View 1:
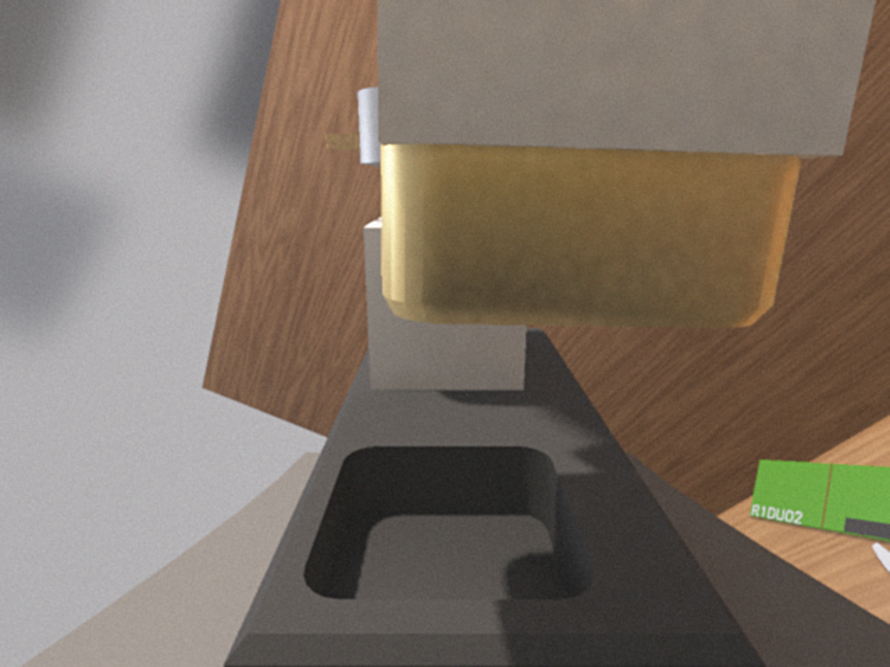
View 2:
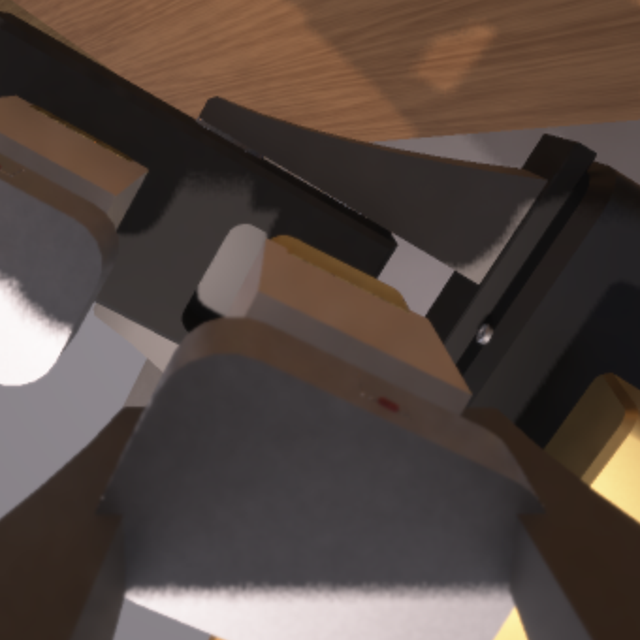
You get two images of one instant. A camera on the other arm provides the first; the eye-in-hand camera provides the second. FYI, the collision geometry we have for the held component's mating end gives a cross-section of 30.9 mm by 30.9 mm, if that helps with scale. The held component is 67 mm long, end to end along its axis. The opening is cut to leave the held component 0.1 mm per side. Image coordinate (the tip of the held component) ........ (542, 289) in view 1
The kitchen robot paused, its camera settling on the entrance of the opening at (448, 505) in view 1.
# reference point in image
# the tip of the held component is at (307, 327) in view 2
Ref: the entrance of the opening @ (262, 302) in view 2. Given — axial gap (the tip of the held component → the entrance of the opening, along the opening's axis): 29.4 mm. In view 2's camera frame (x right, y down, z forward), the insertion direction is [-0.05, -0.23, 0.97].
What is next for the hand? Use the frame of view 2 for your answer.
Roll the held component 3° clockwise, as seen from its rear end. Shift the held component 9.8 mm left and 5.4 mm to the far side. Then push it straight in.
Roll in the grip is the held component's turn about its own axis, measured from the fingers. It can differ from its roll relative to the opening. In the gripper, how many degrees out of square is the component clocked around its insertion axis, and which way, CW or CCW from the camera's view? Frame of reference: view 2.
26° CW
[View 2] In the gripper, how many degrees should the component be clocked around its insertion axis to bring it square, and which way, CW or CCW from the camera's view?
26° CCW
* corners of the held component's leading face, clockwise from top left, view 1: (401, 266), (628, 270), (779, 328), (389, 323)
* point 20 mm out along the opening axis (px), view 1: (448, 358)
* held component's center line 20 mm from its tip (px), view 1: (559, 73)
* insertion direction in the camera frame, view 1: [0.00, 0.96, 0.28]
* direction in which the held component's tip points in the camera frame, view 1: [-0.03, 0.96, 0.26]
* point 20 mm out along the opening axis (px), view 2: (259, 334)
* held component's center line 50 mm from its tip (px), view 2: (316, 459)
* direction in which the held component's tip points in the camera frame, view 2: [-0.04, -0.20, 0.98]
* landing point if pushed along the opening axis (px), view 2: (304, 282)
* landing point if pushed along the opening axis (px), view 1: (529, 536)
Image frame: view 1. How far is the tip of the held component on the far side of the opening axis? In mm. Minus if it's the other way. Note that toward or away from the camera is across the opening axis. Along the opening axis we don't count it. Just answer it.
-5.1
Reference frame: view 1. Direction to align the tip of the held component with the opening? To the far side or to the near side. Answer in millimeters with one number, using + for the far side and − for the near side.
5.1
